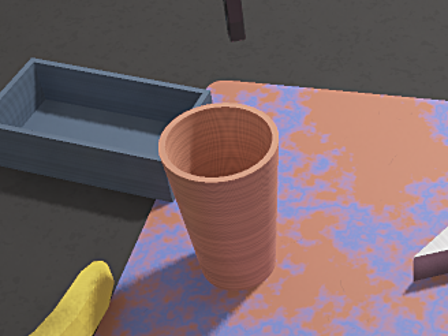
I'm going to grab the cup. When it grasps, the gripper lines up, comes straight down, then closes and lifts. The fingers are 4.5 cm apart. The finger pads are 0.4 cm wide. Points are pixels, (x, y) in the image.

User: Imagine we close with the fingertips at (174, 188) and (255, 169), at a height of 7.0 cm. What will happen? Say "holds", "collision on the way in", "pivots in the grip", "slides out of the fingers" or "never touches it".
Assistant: collision on the way in
